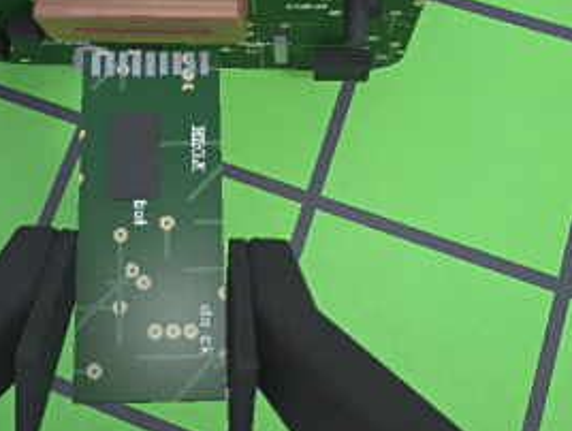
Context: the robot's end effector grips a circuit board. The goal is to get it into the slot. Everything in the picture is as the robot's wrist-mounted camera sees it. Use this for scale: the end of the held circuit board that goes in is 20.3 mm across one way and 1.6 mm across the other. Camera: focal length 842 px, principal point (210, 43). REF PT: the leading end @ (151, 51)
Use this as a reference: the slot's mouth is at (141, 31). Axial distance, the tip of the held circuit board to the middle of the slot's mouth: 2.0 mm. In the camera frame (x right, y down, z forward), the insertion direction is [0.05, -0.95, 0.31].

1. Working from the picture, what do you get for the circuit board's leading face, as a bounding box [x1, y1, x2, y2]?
[83, 49, 219, 53]
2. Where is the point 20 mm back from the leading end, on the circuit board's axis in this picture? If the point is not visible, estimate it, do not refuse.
(150, 184)
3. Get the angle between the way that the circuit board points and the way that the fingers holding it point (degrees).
57°
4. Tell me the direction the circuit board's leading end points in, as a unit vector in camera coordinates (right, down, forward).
[-0.02, -0.95, 0.31]
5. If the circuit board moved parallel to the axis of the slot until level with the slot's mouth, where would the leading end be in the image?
(152, 38)
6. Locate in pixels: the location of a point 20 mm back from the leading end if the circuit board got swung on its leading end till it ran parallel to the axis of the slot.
(141, 184)
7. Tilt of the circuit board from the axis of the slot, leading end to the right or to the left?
left
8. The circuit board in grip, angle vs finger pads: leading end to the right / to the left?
left
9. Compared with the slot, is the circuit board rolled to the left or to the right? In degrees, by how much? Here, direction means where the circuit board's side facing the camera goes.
right, 8°
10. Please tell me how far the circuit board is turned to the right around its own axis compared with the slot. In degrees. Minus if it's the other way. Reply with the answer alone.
8
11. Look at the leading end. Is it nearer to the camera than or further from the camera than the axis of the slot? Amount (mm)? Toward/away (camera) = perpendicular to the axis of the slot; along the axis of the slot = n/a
further, 3 mm
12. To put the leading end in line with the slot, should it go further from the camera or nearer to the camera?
nearer
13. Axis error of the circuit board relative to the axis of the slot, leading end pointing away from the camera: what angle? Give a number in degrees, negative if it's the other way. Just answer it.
1
